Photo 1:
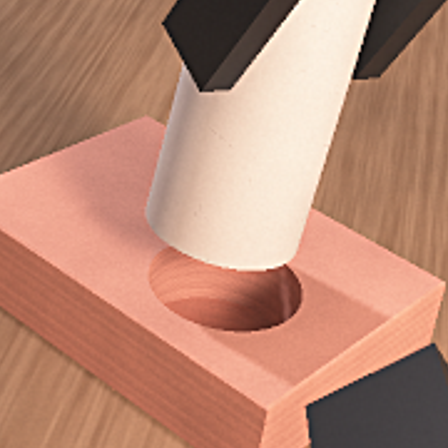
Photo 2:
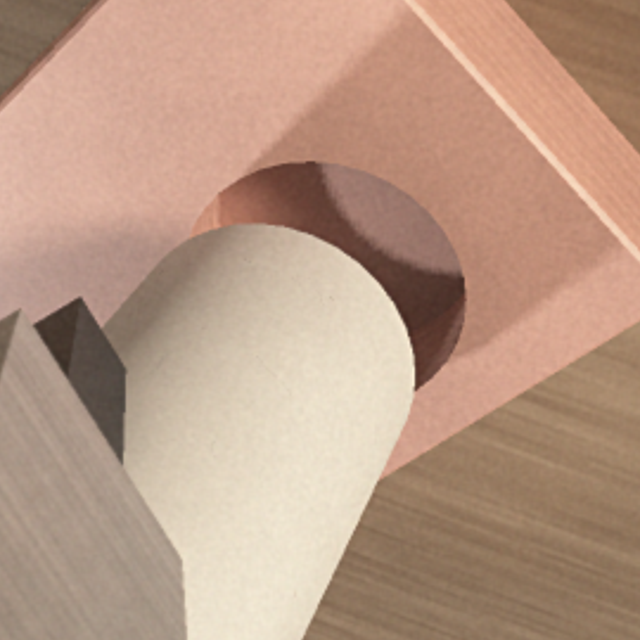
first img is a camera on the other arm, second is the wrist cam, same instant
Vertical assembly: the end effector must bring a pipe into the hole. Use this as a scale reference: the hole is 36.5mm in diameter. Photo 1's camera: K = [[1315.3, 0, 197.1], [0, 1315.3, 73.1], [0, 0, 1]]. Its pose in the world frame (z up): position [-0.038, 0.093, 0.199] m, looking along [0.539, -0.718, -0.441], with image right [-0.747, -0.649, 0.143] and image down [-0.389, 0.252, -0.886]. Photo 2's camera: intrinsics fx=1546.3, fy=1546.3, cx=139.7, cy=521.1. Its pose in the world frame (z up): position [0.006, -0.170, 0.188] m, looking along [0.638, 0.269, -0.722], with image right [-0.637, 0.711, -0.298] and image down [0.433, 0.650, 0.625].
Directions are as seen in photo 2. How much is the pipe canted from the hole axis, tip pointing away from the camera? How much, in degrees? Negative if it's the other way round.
4.4

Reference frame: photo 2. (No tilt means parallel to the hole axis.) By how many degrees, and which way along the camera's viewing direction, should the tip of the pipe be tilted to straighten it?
4.4° toward the camera

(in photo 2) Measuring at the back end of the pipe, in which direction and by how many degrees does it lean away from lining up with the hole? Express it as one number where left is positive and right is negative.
+5.4°

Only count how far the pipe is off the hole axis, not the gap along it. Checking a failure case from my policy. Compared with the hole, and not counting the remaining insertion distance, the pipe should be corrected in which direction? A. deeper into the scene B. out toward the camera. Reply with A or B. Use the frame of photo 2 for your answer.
B
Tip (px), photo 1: [221, 226]
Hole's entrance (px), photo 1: [225, 282]
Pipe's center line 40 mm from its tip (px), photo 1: [266, 71]
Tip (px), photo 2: [268, 363]
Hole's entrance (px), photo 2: [320, 293]
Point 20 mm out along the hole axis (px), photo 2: [284, 382]
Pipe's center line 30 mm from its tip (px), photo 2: [184, 490]
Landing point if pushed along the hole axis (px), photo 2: [292, 307]
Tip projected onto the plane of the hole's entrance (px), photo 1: [213, 272]

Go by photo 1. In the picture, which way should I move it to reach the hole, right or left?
right

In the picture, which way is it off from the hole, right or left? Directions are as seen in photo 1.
left

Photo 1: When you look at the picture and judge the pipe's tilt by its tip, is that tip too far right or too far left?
The tip is too far left.

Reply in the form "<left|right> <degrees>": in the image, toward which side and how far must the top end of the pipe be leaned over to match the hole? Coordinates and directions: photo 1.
left 5.0
